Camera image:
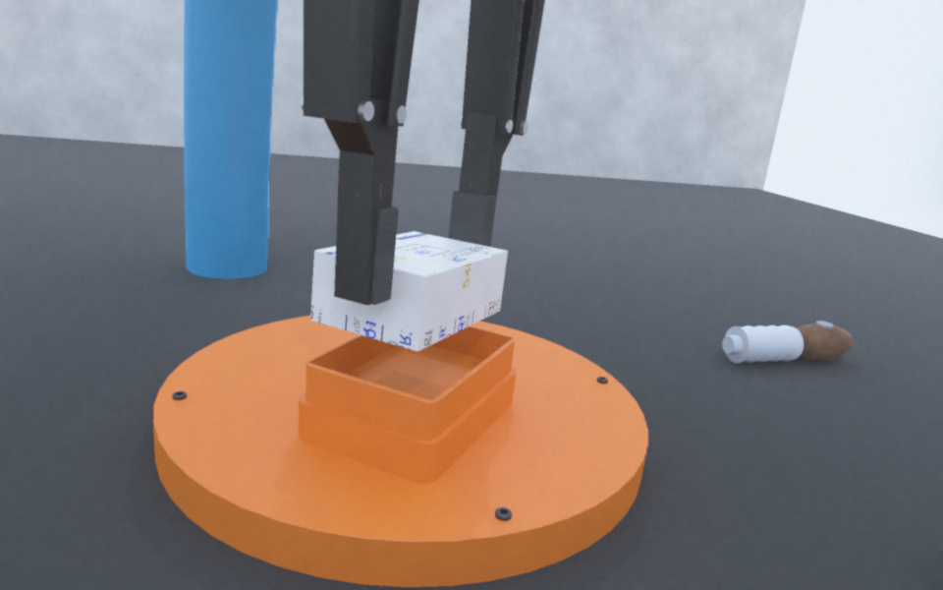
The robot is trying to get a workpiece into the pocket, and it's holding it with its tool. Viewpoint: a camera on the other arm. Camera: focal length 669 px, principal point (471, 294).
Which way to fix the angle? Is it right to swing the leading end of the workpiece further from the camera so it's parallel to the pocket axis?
yes

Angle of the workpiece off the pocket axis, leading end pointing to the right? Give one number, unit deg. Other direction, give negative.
-1

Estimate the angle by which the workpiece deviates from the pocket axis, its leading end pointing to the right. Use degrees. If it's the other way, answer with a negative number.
-1

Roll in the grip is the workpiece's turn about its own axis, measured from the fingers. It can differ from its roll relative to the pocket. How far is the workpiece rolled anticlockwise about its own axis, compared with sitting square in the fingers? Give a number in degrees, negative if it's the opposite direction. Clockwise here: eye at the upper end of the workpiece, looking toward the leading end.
0

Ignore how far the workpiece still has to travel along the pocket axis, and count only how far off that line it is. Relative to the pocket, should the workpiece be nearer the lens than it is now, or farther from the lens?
Farther

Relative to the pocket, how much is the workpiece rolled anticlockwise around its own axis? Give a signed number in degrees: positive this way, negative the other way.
-1

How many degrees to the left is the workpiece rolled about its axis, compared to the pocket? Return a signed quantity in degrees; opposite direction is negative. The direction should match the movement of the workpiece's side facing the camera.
1
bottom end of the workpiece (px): (412, 315)
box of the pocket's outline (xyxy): [307, 311, 513, 400]
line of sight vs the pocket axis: 68 degrees
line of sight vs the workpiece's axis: 73 degrees
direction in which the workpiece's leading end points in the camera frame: [-0.12, 0.96, 0.26]
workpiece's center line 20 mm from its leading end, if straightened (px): (416, 258)
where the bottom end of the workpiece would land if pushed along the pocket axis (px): (410, 350)
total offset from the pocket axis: 4 mm
